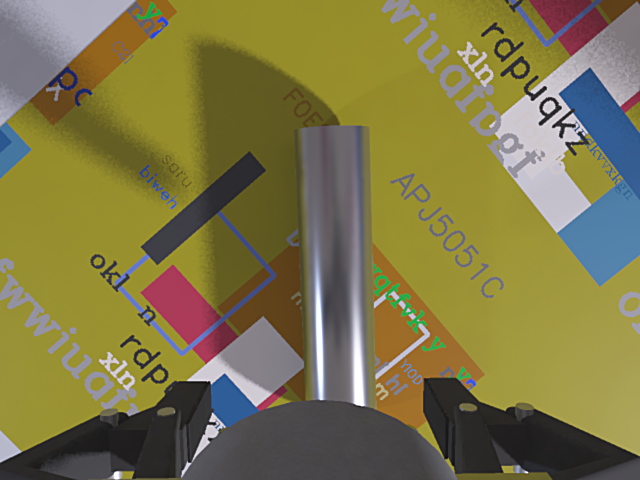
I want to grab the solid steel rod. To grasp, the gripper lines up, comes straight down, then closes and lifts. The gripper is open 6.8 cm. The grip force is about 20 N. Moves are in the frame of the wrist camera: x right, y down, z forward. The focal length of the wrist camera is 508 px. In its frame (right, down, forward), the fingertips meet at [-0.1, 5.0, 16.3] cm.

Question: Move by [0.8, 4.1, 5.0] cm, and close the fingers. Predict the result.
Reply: The fingers miss it, and close on air.

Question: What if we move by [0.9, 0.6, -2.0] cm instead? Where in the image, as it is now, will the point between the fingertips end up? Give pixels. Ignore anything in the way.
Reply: [348, 437]

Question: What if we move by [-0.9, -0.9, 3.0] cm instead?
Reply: [292, 347]
